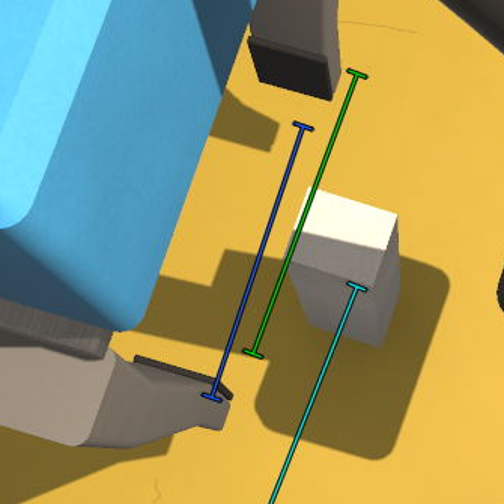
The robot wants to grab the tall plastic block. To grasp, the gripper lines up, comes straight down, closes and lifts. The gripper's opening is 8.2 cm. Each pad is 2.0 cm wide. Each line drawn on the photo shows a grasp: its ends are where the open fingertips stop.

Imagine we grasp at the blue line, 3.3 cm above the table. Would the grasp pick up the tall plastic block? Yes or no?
No
